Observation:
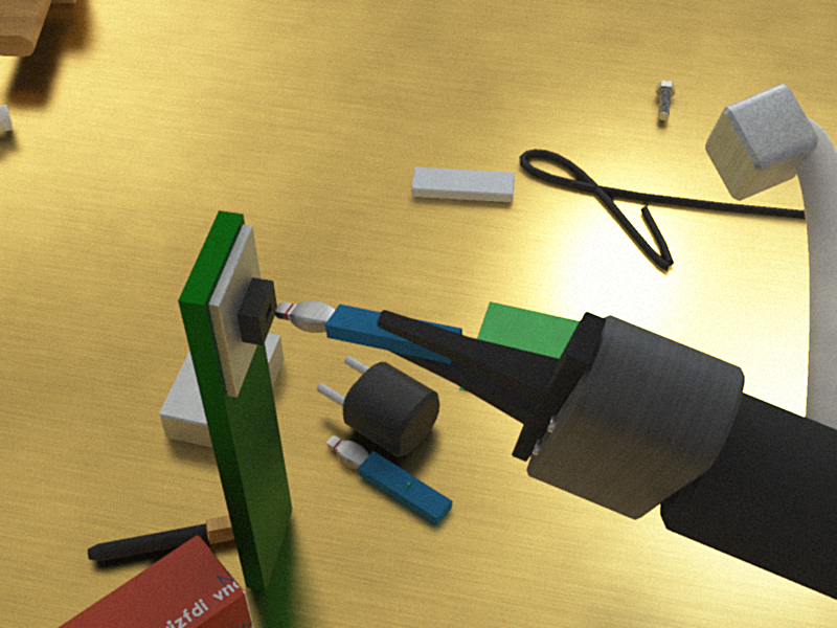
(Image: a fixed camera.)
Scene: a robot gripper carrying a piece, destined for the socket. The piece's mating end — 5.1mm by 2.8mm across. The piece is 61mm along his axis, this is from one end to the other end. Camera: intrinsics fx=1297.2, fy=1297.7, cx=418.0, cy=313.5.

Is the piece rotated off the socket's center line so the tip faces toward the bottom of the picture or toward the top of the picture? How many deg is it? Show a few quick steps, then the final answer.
Tip at (277, 309)
30 mm back along its center line: (362, 326)
If it were straight, that would be at (369, 324)
The difference has a component of 3.6 px toward the bottom of the picture
At about 3.19 px/mm, that's 3.6 / 3.19 = 1.1 mm
Its tail end leans asin(1.1 / 30) = 2° that way, so its tip points toward the top of the picture
=> 2 degrees up
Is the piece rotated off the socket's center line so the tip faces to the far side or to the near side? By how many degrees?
12 degrees to the far side
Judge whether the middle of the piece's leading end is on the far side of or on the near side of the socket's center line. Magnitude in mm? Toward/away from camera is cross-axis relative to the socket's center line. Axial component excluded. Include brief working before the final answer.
Tip at (277, 309), socket at (268, 313)
Gap along the axis ≈ 3.3 mm
Pushed straight in, it lands at (267, 307)
Its miss has a component of 1.6 px to the near side
Scale that way ≈ 0.83 px/mm
Offset = 1.6 / 0.83 = 1.9 mm
=> 1.9 mm to the near side
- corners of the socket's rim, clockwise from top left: (270, 303), (271, 310), (266, 323), (265, 316)
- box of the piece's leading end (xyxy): [274, 302, 281, 316]
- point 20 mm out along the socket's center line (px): (328, 322)
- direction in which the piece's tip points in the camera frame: [-0.92, -0.18, 0.35]
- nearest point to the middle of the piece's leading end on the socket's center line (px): (278, 314)
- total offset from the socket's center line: 2.5 mm
